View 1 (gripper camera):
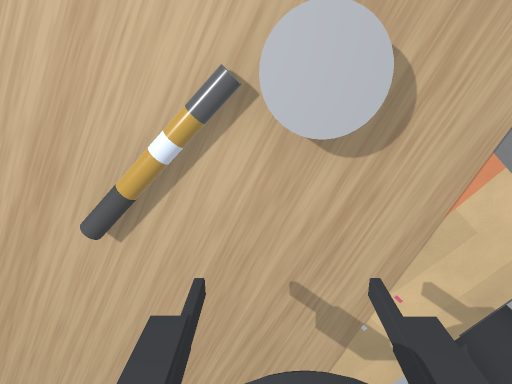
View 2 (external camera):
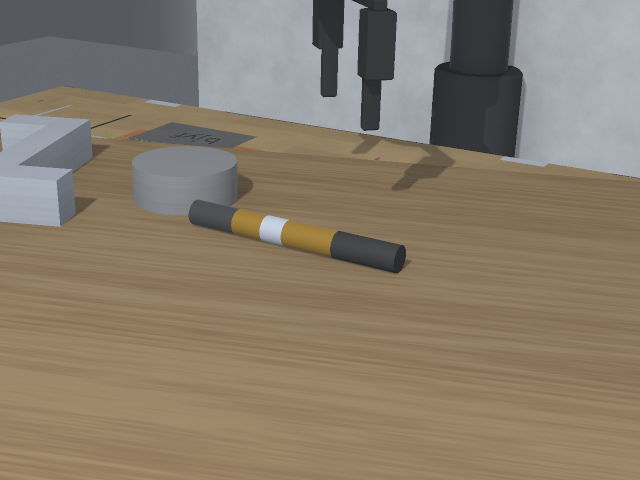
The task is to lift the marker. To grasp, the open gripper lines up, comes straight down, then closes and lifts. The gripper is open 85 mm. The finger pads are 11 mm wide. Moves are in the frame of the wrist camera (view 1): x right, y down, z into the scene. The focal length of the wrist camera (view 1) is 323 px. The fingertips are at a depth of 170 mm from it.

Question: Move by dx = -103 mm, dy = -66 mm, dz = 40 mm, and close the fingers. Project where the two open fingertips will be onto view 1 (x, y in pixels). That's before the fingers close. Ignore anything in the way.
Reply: (57, 166) and (187, 164)

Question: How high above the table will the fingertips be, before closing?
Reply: 4 mm

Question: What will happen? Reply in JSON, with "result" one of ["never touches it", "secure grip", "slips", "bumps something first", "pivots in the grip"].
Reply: {"result": "secure grip"}

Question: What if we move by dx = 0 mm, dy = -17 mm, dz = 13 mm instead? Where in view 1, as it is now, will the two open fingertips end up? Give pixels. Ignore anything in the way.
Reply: (209, 249) and (359, 249)

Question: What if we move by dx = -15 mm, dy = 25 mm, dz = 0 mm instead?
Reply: (178, 332) and (339, 333)
